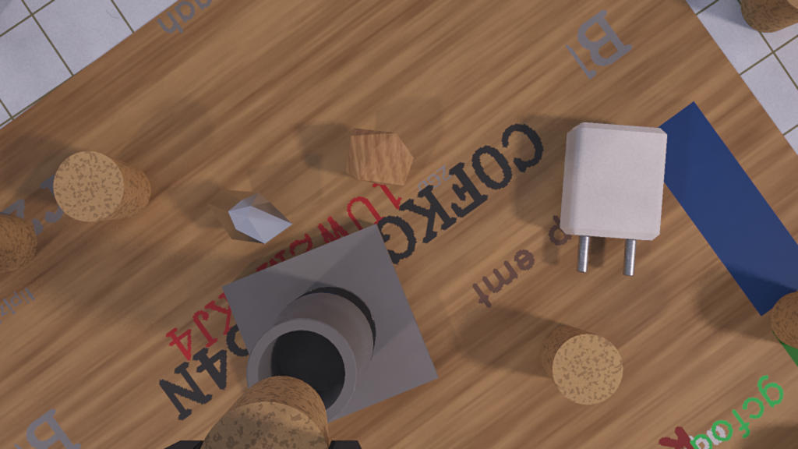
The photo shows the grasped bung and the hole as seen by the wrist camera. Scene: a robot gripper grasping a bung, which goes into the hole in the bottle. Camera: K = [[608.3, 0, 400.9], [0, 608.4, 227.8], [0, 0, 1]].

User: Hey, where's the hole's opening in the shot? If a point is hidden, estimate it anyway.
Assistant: (301, 373)

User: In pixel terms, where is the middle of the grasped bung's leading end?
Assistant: (280, 422)

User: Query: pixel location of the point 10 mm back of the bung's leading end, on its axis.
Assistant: (275, 435)

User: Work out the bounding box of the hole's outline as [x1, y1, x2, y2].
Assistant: [257, 330, 345, 417]

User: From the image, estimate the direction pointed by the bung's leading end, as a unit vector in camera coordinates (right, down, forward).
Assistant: [-0.09, 0.00, 1.00]

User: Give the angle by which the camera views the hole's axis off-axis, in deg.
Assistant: 16 deg

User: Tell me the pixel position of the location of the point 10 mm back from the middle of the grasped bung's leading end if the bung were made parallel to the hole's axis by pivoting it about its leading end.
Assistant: (271, 436)

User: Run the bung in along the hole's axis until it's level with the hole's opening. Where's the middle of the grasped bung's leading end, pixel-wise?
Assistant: (297, 395)

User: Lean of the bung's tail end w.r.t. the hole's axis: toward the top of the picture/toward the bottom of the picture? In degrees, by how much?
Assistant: 0 deg

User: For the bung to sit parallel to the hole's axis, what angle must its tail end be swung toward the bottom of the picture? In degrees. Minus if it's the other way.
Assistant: 0

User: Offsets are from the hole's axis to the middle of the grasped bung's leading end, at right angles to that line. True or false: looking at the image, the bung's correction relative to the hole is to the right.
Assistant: True

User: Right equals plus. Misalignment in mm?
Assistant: -1 mm

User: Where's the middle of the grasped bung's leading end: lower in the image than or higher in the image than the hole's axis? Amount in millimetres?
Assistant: Lower, 6 mm

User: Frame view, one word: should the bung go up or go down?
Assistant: up

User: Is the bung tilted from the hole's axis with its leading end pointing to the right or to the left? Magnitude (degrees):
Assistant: Left, 5 deg
